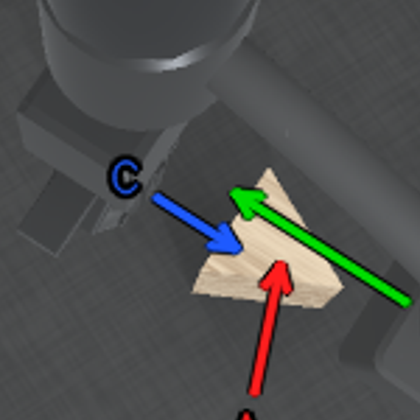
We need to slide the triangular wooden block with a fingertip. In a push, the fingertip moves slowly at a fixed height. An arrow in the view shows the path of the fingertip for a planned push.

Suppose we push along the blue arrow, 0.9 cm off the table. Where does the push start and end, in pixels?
From (157, 197) to (235, 248)

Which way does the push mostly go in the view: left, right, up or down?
right

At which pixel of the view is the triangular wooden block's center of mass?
(262, 254)

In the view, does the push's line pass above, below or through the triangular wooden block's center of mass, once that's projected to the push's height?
Through it

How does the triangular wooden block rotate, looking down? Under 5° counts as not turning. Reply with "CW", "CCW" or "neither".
neither
